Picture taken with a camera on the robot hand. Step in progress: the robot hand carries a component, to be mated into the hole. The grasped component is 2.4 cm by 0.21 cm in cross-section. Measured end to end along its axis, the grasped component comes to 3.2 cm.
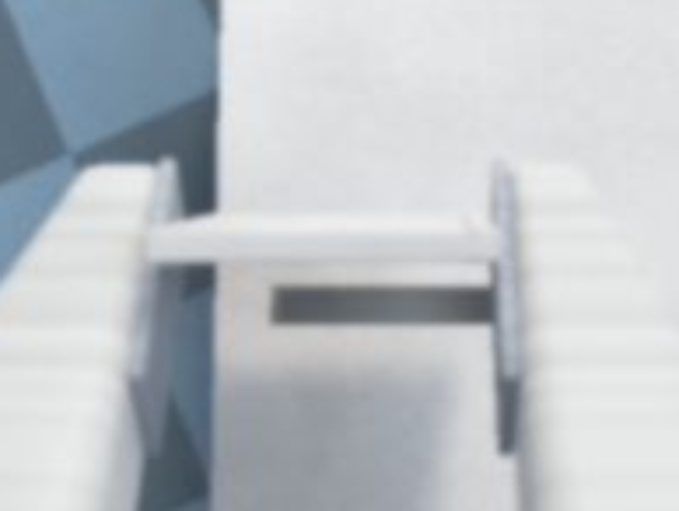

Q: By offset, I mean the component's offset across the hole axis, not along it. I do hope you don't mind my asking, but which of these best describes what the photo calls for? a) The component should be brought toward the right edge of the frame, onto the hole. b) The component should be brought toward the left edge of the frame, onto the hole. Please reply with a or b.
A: a
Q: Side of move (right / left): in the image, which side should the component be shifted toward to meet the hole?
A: Right
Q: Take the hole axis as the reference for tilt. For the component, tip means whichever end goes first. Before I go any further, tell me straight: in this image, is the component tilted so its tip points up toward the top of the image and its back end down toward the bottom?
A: Yes
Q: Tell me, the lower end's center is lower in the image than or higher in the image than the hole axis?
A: higher
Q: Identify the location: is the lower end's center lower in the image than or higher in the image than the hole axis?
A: higher
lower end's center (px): (345, 227)
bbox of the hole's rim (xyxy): [270, 284, 546, 325]
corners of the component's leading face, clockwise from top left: (208, 215), (482, 215), (482, 239), (208, 239)
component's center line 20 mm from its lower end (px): (332, 238)
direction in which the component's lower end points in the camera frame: [0.00, 0.06, 1.00]
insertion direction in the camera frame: [0.00, 0.16, 0.99]
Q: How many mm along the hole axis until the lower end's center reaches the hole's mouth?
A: Unclear from nearly end-on: probably 7 to 23 mm. A side view would help.
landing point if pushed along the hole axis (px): (349, 234)
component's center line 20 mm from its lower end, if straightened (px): (333, 210)
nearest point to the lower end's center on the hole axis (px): (407, 303)
